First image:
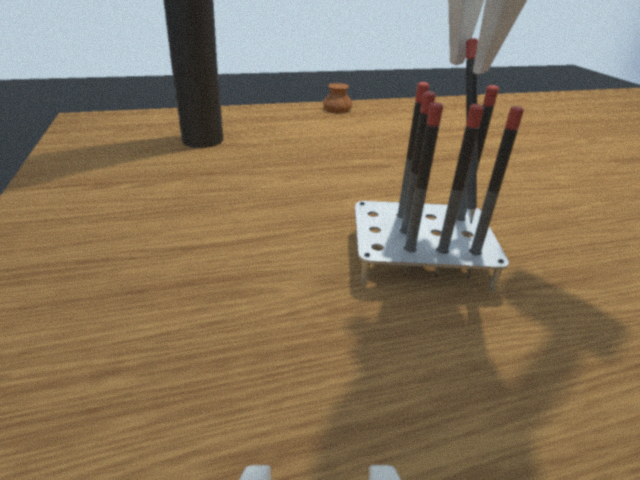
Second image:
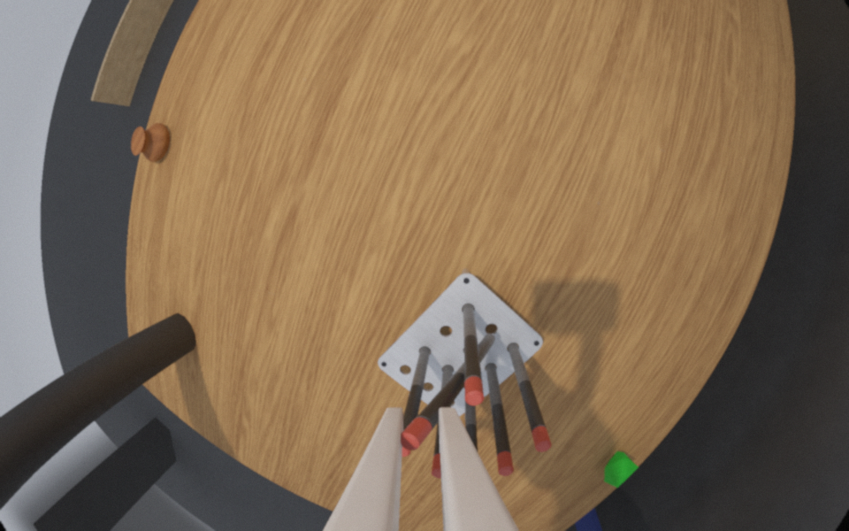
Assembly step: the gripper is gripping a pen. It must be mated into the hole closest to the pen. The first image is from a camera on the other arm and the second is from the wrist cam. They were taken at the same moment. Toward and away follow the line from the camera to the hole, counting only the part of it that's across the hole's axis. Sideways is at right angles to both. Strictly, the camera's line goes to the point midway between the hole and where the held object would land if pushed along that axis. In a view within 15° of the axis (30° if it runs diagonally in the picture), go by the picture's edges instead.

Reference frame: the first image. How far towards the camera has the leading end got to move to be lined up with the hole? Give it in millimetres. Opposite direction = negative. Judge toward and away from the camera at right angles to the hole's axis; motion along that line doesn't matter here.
0

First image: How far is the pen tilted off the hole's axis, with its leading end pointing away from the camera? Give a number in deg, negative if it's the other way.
-15

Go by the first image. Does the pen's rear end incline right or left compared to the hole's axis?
Left
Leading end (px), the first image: (471, 223)
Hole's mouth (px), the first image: (467, 234)
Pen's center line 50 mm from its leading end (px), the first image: (471, 153)
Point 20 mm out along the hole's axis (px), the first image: (473, 210)
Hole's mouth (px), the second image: (491, 329)
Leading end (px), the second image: (493, 333)
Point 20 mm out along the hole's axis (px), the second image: (494, 342)
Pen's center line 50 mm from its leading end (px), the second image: (472, 362)
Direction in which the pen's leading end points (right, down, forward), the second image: [0.43, -0.08, 0.90]
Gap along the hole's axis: 9 mm
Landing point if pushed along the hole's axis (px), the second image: (492, 328)
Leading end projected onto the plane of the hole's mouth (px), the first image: (468, 233)
